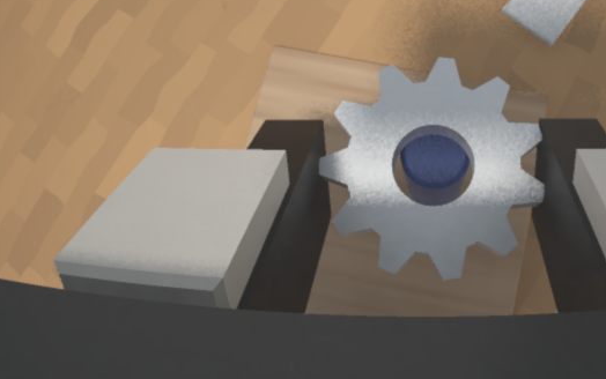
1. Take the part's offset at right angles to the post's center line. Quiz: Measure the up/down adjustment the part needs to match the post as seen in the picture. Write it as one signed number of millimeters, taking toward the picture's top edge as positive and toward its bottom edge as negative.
+4.4 mm

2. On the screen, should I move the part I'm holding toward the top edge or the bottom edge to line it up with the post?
top
